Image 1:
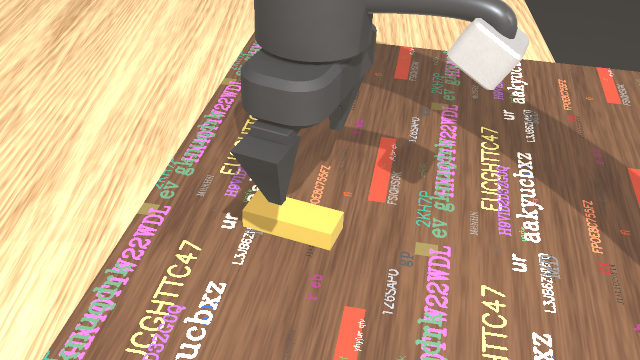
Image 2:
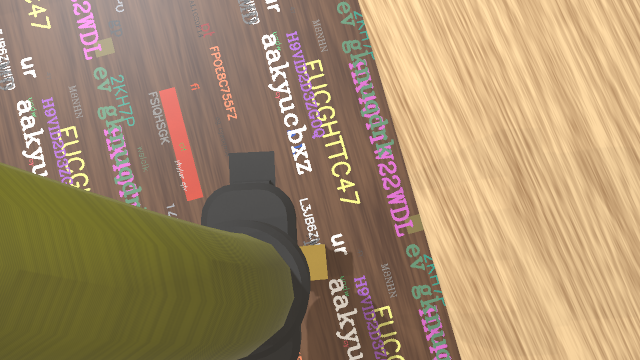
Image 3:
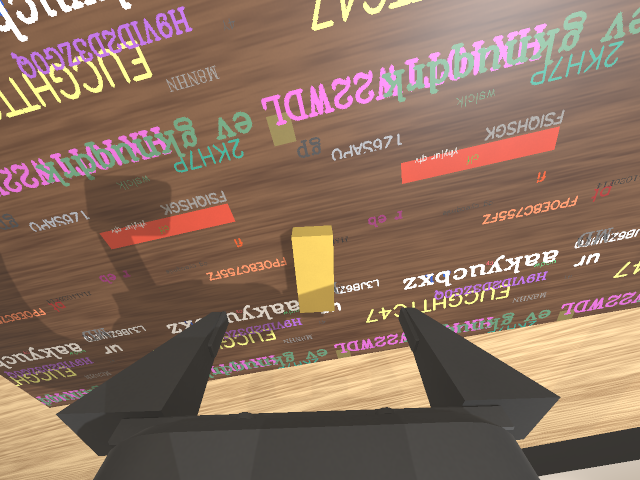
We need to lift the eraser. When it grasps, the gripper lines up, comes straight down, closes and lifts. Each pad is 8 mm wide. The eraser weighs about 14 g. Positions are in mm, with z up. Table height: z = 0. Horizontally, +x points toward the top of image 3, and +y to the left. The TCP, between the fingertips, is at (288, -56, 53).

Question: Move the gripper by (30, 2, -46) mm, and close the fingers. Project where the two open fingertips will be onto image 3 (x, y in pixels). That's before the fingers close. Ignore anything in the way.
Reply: (239, 215) and (378, 214)

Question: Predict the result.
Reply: The fingers miss it, and close on air.

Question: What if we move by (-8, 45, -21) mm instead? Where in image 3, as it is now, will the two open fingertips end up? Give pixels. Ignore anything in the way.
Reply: (159, 299) and (304, 296)

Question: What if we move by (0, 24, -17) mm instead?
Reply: (192, 292) and (344, 288)
